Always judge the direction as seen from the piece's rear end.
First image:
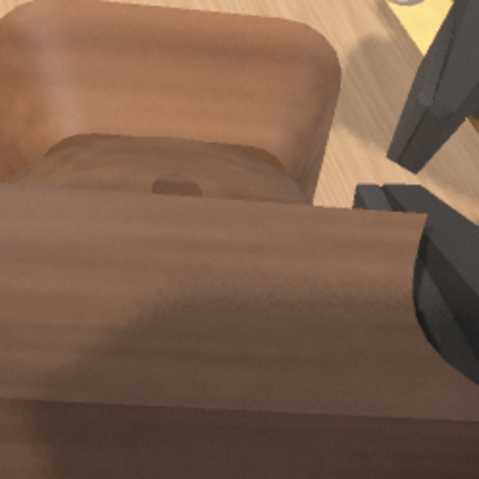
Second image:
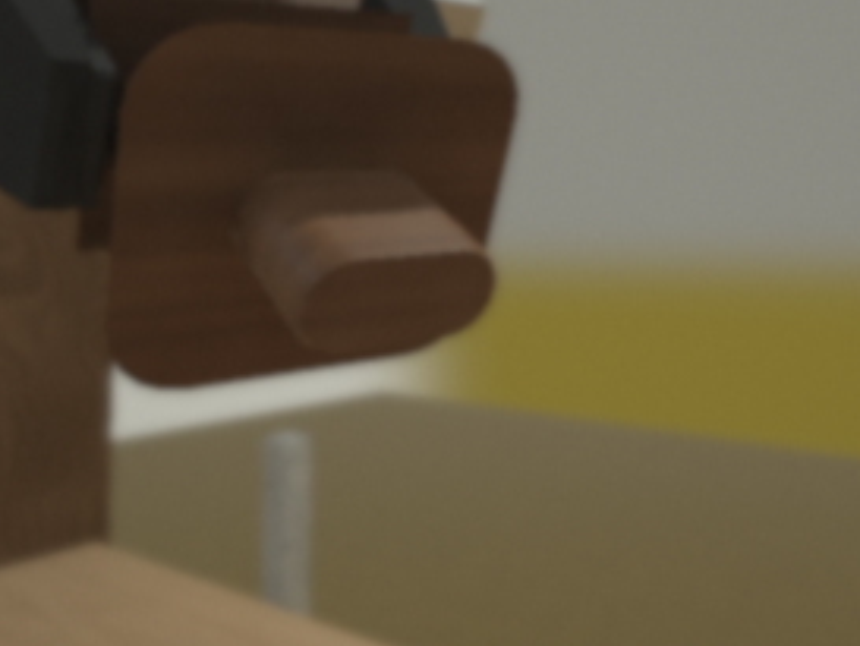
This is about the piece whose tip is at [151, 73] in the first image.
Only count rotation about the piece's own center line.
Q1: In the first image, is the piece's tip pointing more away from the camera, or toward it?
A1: Away
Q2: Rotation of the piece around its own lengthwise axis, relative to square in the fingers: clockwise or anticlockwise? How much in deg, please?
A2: Clockwise, 4°
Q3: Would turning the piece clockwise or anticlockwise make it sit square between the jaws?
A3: Anticlockwise
